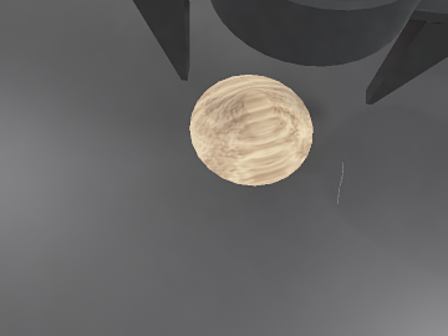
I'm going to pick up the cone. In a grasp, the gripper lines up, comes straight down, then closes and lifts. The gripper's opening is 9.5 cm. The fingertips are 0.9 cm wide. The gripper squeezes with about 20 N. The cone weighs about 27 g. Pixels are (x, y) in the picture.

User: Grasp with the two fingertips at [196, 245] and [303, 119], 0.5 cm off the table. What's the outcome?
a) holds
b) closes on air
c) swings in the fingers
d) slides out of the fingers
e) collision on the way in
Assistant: e
